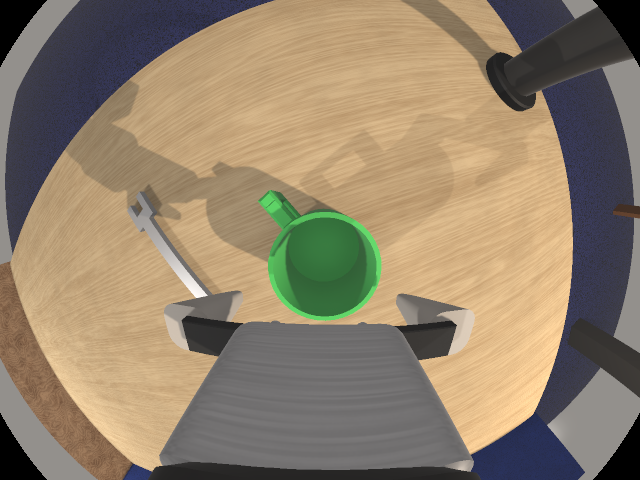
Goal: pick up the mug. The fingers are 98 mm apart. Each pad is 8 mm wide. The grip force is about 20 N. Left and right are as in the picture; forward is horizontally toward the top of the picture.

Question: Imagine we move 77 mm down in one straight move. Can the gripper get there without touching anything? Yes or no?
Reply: No

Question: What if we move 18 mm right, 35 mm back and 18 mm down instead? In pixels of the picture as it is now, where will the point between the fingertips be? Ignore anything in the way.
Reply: [344, 331]

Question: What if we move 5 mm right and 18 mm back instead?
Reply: [328, 325]
